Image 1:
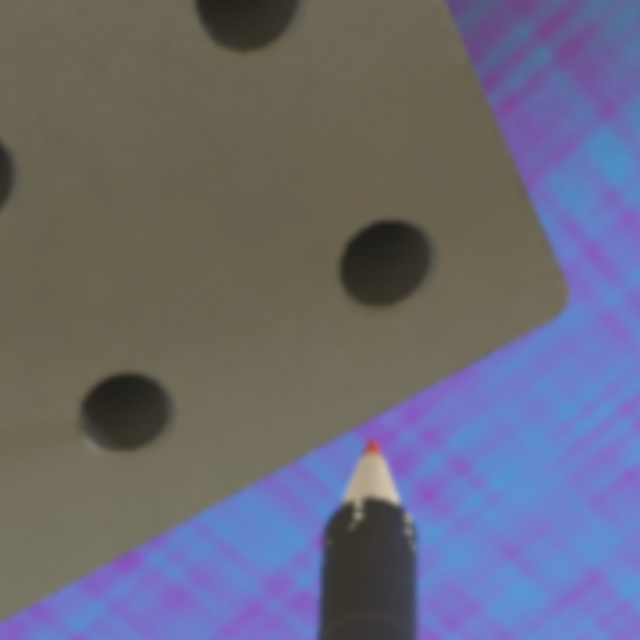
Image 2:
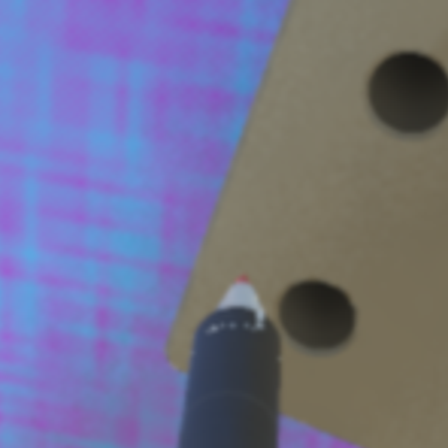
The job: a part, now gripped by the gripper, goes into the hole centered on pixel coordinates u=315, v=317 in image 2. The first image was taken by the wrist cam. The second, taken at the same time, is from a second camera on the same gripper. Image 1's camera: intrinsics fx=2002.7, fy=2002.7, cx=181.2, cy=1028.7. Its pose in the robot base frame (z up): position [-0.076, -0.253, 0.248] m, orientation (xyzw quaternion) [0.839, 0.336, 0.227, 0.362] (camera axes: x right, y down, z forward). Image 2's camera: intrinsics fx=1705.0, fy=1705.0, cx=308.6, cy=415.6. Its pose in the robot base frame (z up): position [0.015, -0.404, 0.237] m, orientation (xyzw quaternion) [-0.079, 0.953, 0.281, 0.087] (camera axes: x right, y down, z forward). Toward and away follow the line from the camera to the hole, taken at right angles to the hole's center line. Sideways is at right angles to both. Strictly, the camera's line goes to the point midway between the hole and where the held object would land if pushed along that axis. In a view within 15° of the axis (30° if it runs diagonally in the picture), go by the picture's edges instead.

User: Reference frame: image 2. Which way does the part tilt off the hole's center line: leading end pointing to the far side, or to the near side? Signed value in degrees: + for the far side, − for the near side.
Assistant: 9
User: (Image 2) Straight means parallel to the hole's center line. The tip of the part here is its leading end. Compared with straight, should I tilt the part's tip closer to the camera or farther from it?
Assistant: Closer to the camera.
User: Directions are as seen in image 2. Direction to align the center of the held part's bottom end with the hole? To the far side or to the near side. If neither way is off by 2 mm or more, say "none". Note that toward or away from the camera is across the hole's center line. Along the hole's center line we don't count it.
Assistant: Far side
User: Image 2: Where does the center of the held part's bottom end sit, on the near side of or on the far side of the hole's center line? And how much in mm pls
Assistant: Near side, 8.6 mm
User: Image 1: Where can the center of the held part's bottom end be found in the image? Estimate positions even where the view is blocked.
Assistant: (371, 442)
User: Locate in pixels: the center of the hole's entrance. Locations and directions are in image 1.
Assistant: (385, 267)
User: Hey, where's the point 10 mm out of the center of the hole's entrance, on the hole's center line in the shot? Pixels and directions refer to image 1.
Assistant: (404, 316)
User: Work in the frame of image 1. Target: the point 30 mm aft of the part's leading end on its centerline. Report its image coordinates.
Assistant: (368, 595)
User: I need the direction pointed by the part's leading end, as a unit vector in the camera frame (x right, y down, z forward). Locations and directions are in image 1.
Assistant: [0.08, -0.72, 0.69]
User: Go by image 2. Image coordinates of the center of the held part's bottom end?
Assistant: (243, 278)
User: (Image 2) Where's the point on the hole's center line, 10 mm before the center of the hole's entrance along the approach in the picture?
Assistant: (299, 355)
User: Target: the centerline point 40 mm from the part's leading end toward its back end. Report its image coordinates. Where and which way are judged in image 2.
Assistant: (229, 434)
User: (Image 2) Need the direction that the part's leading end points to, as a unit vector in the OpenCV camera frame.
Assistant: [0.00, -0.46, 0.89]
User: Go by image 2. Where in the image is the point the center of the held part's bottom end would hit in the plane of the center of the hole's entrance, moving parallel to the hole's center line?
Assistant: (268, 230)
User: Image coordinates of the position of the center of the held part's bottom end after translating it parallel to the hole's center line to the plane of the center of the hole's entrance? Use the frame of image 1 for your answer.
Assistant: (348, 375)
